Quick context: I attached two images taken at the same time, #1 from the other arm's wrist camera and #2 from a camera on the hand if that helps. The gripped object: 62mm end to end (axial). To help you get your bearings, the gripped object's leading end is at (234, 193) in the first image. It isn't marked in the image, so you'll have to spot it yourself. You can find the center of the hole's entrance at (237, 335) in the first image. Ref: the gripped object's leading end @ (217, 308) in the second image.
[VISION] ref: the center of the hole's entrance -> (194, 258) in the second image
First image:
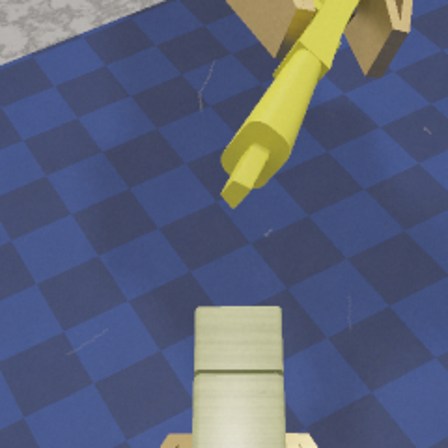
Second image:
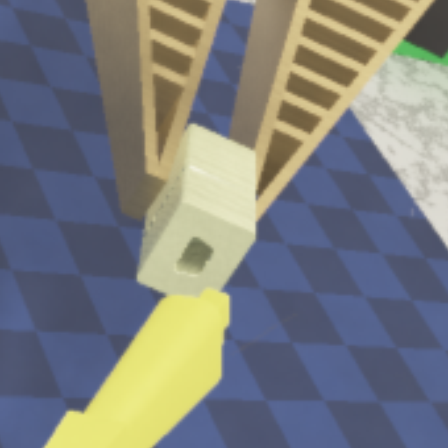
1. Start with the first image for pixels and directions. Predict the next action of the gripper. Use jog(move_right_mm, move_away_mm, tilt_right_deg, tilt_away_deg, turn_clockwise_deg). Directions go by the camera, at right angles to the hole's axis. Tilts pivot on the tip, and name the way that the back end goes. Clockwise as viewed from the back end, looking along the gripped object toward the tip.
jog(0.4, 6.3, -21, -6, 31)
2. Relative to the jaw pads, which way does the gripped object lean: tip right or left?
Left
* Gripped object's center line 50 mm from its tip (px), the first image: (334, 9)
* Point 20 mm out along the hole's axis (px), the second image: (187, 345)
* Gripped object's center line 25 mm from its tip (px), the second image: (125, 419)
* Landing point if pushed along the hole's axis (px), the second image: (221, 222)
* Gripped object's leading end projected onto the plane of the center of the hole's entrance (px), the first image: (234, 308)
